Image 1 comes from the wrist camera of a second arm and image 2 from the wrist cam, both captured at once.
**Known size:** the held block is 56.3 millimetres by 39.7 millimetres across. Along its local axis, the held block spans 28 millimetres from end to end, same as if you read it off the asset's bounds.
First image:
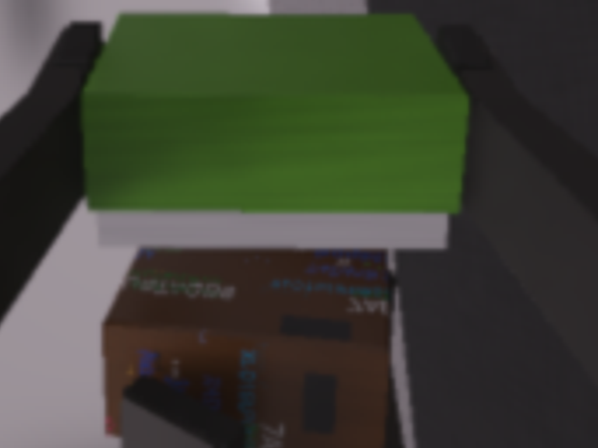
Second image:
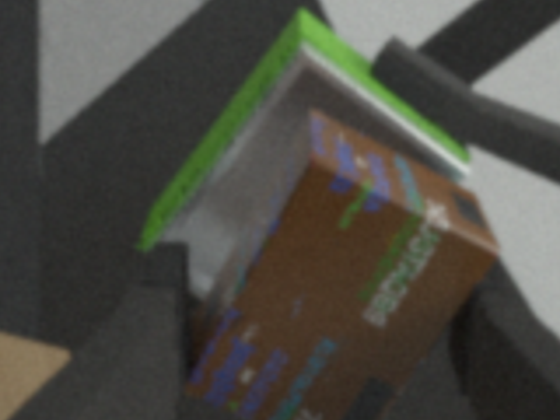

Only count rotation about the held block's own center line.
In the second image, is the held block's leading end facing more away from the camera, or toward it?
Away
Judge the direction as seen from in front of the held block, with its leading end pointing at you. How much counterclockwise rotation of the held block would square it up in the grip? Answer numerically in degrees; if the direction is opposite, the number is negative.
-27.3
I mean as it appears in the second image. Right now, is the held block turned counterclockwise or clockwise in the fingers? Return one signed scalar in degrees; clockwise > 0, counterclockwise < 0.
27.3
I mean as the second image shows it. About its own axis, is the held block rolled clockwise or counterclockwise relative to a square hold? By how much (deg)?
Clockwise, 27.3 deg
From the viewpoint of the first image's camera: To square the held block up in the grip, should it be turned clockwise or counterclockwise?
Clockwise
